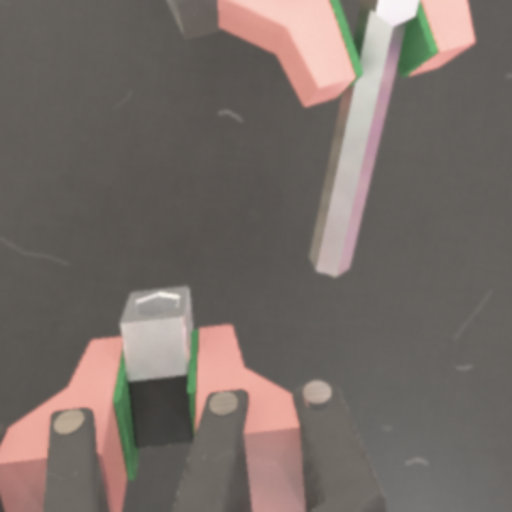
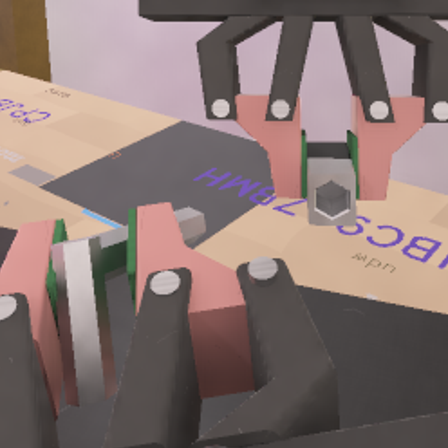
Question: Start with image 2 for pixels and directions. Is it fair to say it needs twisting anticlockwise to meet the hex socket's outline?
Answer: No
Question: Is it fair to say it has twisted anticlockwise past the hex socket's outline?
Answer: Yes
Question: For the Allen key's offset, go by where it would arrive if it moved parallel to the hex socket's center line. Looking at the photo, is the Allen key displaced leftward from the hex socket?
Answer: Yes
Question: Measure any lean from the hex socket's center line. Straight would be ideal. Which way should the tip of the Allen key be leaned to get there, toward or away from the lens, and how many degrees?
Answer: Toward the lens, 16°
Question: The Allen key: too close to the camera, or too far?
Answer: Too far
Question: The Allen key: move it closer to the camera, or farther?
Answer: Closer
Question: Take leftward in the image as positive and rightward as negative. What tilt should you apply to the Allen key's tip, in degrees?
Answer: 14°
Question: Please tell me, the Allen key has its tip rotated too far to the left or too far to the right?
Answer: Too far to the right.
